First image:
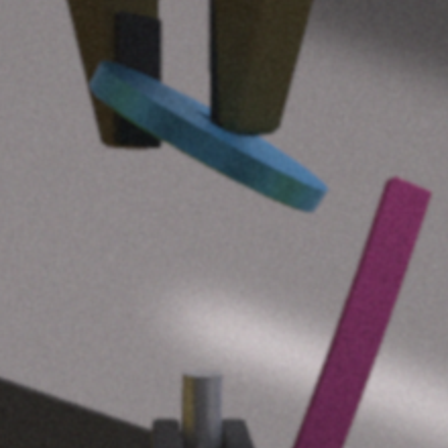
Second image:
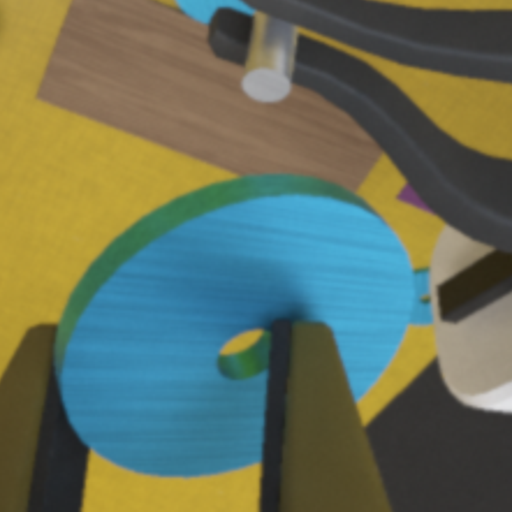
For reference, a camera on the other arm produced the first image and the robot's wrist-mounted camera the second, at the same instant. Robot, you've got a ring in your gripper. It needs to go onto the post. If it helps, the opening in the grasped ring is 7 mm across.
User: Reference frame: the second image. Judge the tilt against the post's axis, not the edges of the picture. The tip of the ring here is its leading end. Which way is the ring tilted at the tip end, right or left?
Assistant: Left
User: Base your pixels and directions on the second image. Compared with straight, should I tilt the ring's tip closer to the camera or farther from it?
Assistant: Closer to the camera.
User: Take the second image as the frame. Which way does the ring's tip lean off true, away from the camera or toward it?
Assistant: Away
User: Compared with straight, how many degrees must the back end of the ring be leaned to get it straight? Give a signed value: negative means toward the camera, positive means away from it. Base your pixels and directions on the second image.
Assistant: +22°
